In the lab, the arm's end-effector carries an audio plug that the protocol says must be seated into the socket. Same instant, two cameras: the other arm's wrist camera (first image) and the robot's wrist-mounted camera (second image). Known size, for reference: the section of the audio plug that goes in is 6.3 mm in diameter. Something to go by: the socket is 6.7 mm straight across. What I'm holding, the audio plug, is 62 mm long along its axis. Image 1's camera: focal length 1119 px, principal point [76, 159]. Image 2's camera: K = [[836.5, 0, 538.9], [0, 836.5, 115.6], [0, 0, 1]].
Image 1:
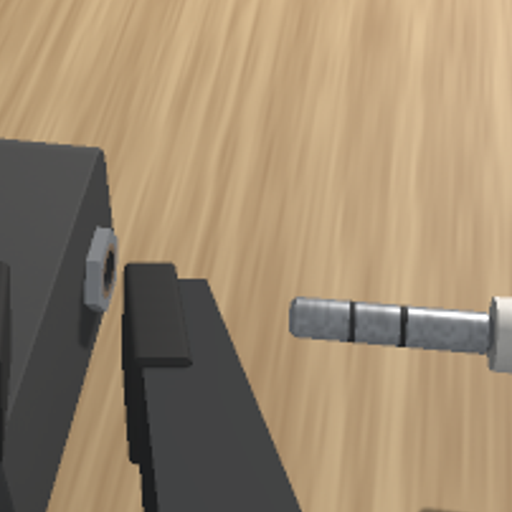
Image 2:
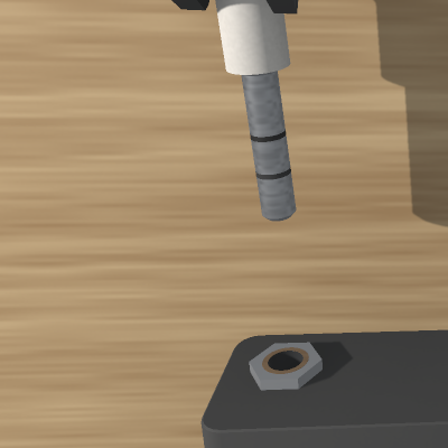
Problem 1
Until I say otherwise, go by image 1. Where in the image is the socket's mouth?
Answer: [108, 270]

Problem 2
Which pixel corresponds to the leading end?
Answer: [289, 316]

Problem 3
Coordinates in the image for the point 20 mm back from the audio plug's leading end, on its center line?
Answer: [422, 327]

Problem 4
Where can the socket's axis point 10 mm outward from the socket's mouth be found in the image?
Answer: [170, 278]

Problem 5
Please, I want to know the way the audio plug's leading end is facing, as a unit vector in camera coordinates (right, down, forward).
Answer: [-0.97, -0.06, 0.22]

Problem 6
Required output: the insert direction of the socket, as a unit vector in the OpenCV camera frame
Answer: [-0.96, -0.09, 0.24]

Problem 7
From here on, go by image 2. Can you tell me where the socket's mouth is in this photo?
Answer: [285, 360]

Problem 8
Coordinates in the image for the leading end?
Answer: [279, 216]

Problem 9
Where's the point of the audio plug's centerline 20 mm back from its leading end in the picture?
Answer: [265, 118]

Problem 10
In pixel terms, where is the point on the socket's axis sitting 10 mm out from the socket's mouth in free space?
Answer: [281, 316]

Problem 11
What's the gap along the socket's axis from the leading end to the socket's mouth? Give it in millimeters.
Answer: 28.5 mm

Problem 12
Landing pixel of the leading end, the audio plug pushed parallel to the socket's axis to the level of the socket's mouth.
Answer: [291, 344]

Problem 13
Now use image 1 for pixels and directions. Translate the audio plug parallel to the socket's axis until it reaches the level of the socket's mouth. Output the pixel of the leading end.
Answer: [111, 293]

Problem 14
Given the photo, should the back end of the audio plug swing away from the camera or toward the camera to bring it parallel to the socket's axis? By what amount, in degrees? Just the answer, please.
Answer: 1 degree toward

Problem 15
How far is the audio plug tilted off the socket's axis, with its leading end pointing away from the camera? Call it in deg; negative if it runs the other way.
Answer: -1

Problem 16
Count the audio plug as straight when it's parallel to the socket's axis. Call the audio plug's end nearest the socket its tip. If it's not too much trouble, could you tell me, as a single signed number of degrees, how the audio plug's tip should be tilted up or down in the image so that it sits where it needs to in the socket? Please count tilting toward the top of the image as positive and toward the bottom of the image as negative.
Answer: +2°

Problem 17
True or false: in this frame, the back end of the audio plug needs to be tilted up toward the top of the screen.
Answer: False

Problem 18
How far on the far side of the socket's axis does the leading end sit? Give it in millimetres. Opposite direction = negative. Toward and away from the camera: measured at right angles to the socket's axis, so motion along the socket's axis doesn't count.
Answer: 4.4

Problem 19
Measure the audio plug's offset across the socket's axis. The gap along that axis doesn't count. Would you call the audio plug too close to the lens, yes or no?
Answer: No

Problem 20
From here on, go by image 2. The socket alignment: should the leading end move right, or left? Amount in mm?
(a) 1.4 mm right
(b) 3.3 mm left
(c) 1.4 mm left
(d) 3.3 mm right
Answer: c
